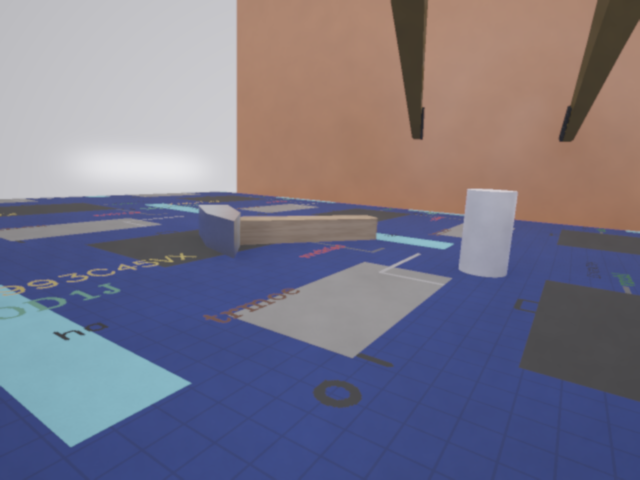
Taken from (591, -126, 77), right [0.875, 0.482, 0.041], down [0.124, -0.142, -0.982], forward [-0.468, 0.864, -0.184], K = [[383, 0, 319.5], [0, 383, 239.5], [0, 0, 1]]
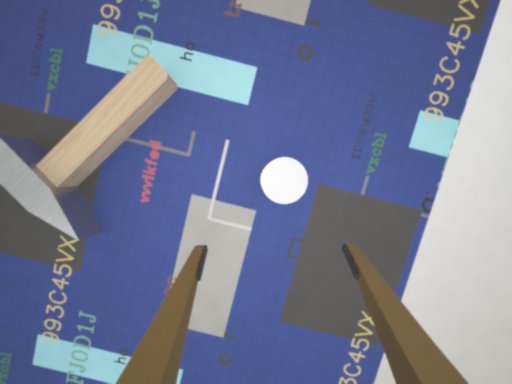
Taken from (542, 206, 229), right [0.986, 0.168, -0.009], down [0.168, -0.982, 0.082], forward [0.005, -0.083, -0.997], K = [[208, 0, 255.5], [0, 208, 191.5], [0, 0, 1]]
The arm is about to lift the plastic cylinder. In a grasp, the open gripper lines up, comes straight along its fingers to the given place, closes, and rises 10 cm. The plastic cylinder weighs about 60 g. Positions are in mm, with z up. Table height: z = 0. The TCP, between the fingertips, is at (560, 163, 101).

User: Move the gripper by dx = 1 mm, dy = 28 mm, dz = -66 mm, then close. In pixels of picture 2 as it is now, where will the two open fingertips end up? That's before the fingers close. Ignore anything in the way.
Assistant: (229, 194) and (320, 192)

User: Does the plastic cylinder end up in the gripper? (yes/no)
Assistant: no

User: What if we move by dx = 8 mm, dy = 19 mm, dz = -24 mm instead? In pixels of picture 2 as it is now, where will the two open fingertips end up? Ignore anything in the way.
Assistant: (229, 212) and (345, 211)

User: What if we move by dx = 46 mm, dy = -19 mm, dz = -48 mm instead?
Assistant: (269, 257) and (367, 256)
